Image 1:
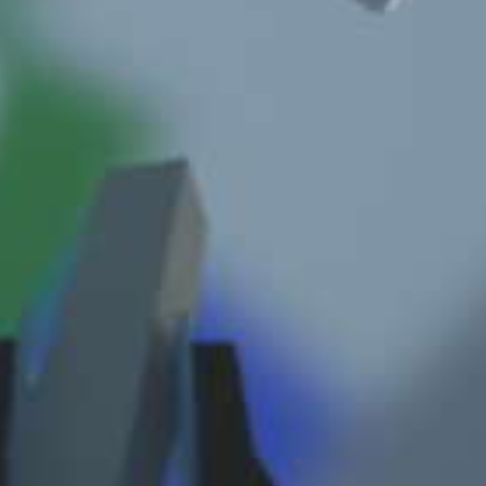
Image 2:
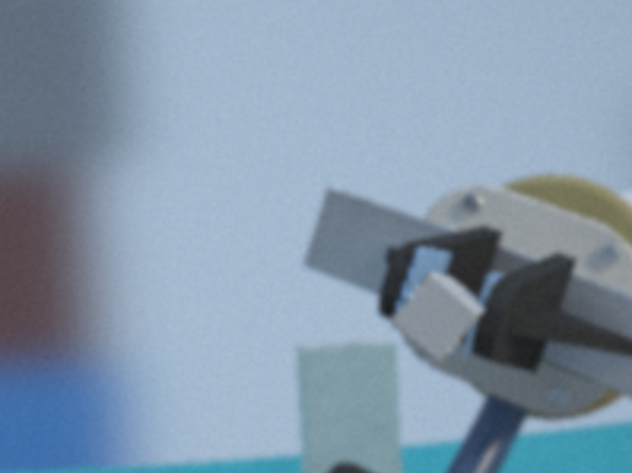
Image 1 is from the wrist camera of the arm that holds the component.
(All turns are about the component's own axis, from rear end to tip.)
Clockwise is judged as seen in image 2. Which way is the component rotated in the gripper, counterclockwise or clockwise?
Clockwise

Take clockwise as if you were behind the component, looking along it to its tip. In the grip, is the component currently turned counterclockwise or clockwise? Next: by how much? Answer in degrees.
18.4° counterclockwise

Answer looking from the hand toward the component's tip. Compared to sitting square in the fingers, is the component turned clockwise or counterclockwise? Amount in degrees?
18.4° counterclockwise

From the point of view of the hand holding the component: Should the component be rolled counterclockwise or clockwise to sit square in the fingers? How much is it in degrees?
18.4° clockwise
